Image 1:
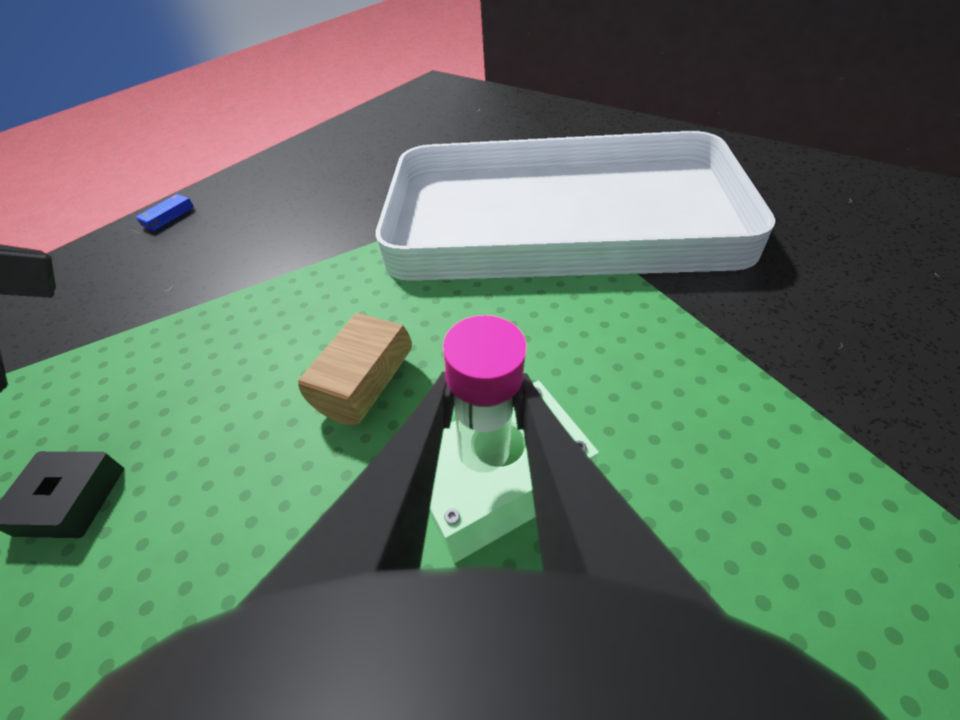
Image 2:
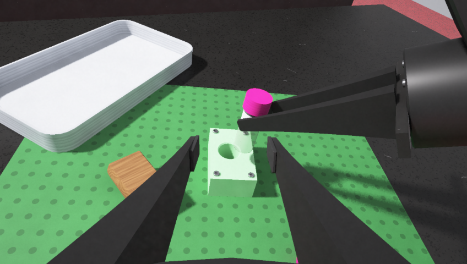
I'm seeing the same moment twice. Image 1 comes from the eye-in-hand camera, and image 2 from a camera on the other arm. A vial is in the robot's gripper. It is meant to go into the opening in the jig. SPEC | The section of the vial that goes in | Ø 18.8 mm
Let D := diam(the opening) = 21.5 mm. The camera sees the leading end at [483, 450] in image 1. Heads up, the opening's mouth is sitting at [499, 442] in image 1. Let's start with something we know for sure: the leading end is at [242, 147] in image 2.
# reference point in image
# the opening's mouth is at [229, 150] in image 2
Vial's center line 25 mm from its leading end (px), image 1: [483, 412]
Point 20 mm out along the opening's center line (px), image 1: [497, 414]
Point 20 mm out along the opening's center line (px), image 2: [232, 136]
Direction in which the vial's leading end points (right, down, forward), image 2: [-0.22, 0.75, 0.63]
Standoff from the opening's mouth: 17.8 mm
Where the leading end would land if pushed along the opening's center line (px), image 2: [239, 159]
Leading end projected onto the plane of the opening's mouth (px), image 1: [486, 474]
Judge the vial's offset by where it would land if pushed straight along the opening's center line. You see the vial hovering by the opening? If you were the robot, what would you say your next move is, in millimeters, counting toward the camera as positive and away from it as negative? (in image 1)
-13.8 mm
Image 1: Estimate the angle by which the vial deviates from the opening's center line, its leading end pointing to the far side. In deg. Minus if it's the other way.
3
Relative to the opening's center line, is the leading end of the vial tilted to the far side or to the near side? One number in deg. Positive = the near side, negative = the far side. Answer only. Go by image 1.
-3
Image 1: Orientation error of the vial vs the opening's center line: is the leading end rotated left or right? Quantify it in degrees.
4 degrees left
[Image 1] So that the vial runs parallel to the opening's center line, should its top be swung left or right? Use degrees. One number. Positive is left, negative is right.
4
